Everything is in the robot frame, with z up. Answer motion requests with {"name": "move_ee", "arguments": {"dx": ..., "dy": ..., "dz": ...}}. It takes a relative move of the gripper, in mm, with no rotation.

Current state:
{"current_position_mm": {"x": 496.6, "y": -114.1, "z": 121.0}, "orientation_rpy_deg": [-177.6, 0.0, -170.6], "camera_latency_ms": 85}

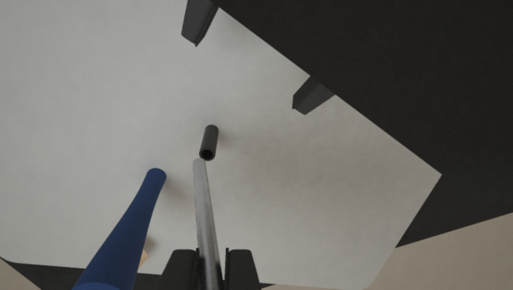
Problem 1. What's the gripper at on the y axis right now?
-114.1

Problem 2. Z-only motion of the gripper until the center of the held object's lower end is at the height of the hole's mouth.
{"name": "move_ee", "arguments": {"dx": 0.0, "dy": 0.0, "dz": -33.5}}

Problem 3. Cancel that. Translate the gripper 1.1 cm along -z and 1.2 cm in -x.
{"name": "move_ee", "arguments": {"dx": -12.0, "dy": 0.0, "dz": -11.0}}

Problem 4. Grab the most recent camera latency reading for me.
85 ms
